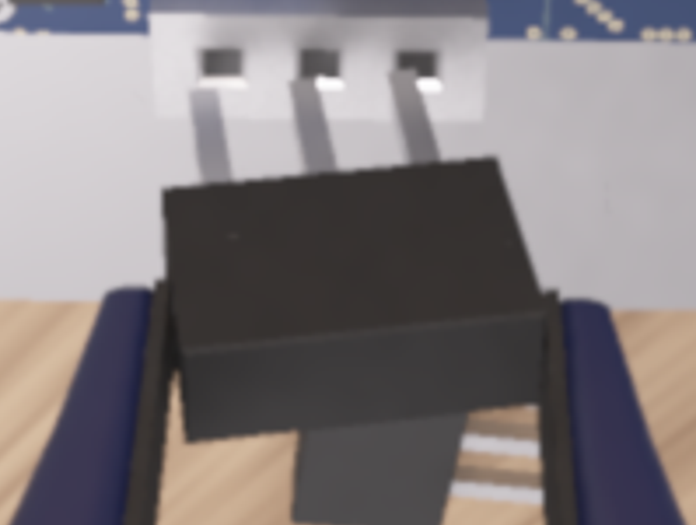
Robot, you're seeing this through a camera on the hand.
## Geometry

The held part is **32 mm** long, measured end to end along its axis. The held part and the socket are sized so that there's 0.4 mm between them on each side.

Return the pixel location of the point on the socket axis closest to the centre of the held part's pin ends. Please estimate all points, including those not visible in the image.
[317, 92]

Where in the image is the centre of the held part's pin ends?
[302, 90]

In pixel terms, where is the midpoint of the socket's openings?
[318, 68]

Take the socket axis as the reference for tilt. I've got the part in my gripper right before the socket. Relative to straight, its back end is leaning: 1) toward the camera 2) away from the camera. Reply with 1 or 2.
1

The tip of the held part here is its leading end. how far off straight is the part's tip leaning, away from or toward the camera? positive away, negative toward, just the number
+4°

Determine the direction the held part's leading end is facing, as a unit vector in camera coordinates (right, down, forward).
[-0.16, -0.52, 0.84]

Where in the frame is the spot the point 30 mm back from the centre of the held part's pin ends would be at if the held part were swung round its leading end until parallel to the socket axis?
[285, 385]

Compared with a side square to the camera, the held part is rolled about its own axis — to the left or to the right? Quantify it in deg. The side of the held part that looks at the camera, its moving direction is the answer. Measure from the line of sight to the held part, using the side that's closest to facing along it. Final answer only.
right, 10°

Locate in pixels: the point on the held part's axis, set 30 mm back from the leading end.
[361, 361]

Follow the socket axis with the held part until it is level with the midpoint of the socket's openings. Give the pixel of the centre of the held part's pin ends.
[303, 66]

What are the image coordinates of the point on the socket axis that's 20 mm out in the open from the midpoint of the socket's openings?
[309, 249]

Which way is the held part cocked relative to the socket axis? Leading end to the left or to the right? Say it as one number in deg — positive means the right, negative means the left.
-10

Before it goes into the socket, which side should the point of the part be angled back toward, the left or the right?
It should be angled back toward the right.

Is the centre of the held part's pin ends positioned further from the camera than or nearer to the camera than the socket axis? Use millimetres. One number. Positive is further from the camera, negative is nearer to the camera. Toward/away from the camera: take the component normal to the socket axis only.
-0.1

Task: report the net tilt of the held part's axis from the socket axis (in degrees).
11°
